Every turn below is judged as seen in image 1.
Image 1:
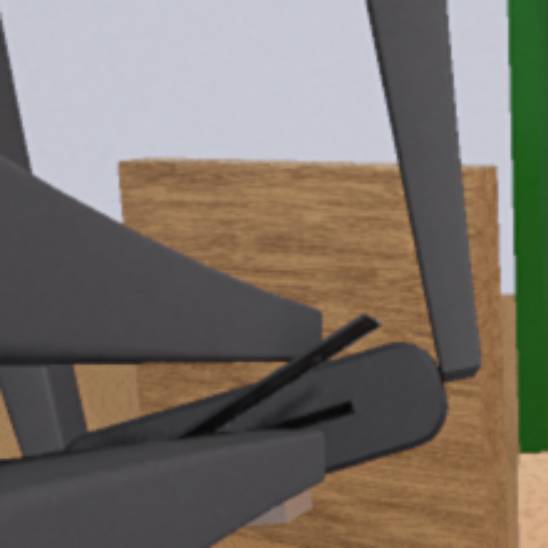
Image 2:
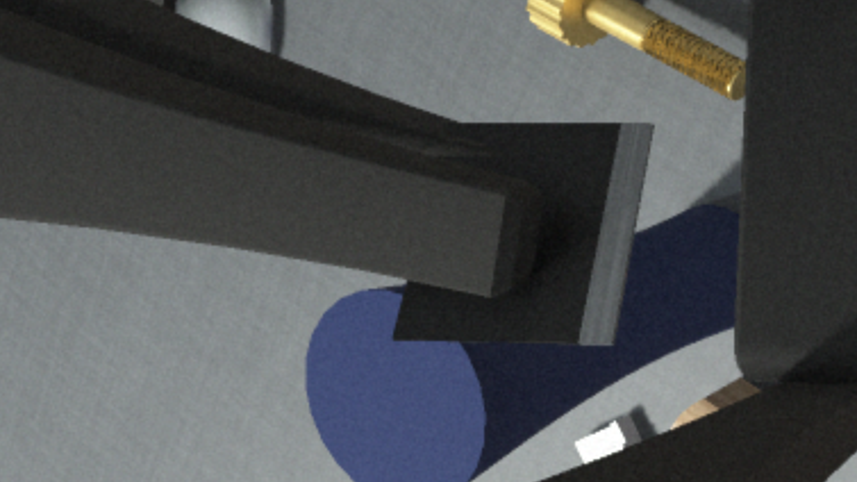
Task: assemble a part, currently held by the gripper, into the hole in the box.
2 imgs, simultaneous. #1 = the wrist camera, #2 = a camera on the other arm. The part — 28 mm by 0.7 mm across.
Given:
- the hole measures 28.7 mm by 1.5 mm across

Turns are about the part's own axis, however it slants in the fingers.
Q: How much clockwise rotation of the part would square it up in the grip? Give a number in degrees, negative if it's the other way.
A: 32
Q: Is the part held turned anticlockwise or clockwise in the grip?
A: Anticlockwise
